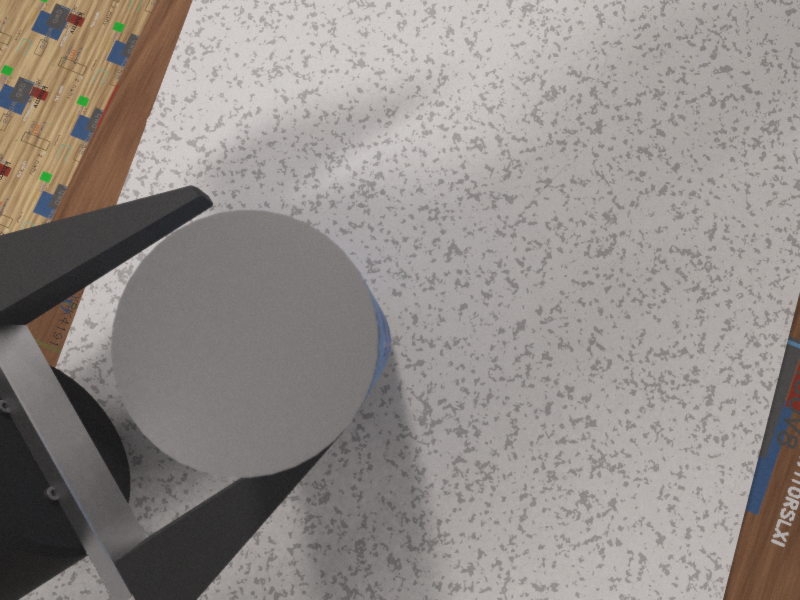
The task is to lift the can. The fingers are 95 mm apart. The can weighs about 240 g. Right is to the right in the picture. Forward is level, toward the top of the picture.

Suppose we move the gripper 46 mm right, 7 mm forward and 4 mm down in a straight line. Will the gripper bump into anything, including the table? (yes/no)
no
